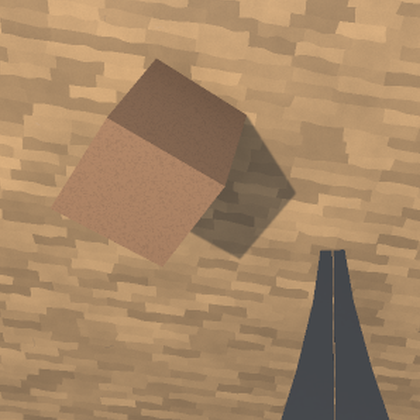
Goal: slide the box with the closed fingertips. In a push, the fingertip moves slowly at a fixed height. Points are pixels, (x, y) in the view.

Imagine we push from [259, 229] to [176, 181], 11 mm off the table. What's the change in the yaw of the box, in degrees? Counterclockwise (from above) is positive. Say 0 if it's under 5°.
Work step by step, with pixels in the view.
In the view, it goes mostly left.
The center of mass is at [159, 156]. Projected to the push's height, it's at [172, 132].
The push's line passes below the center of mass.
Pushing left, below the center of mass, turns it clockwise.
Answer: -29
